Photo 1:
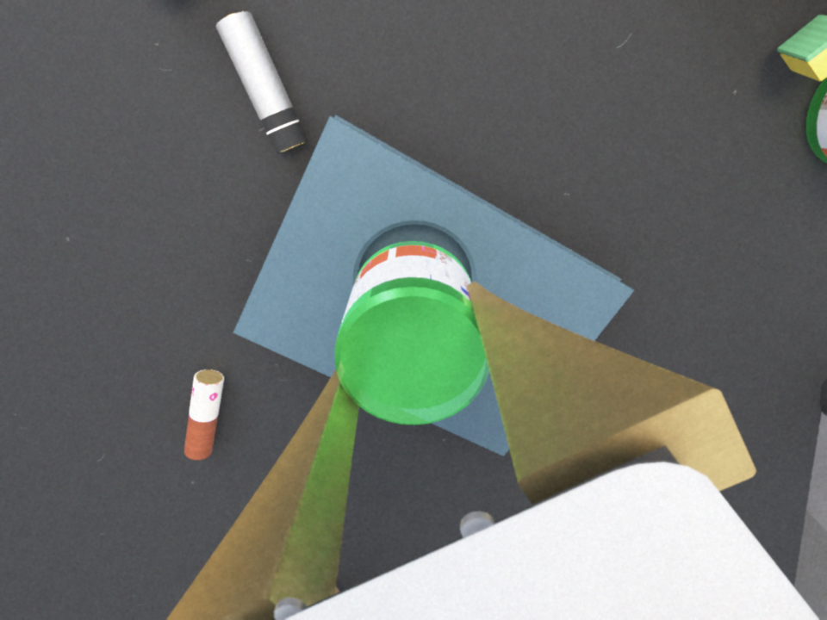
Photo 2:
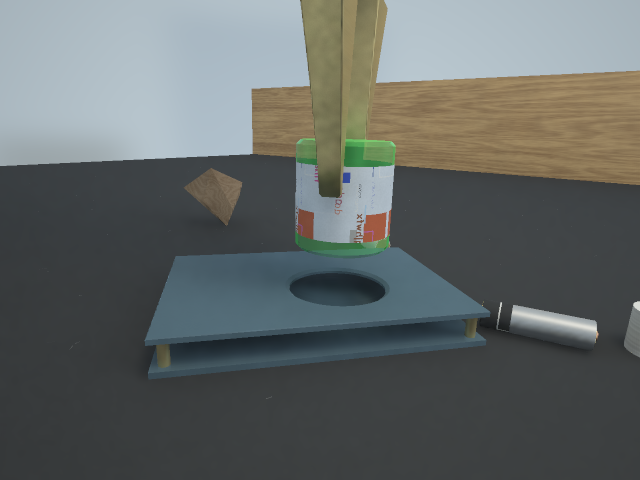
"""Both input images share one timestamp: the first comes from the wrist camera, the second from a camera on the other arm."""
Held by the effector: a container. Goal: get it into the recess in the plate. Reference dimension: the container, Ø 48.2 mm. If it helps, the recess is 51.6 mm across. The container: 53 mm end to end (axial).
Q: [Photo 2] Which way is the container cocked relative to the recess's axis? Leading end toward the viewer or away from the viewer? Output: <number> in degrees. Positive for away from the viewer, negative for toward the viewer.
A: 0.0

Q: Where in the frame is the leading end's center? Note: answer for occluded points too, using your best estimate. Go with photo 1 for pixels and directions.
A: (413, 297)

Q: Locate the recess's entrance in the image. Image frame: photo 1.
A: (414, 281)

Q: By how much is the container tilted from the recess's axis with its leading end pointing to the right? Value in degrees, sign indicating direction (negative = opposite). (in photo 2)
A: 0.0

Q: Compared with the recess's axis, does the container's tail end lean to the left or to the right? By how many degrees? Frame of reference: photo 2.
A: 0.0°

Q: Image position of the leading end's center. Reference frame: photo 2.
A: (341, 245)

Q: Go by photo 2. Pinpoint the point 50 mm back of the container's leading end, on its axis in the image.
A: (345, 147)

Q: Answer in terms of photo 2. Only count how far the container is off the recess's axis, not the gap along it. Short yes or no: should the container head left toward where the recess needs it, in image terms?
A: Yes

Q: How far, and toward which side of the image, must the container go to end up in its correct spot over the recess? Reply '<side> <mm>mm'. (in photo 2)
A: left 1.5mm

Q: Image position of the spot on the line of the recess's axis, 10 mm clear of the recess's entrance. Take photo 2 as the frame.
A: (337, 266)

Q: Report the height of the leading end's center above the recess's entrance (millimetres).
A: 22.1 mm

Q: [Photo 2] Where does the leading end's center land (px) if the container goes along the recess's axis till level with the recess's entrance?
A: (340, 284)

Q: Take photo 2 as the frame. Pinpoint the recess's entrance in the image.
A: (337, 284)

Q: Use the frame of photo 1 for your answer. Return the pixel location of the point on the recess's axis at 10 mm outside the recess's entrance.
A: (414, 289)

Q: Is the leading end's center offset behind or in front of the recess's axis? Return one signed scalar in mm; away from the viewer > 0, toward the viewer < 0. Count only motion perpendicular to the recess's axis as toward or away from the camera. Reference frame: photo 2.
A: -0.4

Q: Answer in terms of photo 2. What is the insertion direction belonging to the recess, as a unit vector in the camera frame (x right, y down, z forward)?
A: [-0.03, 0.96, 0.26]

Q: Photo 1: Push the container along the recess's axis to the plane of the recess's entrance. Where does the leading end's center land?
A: (413, 279)
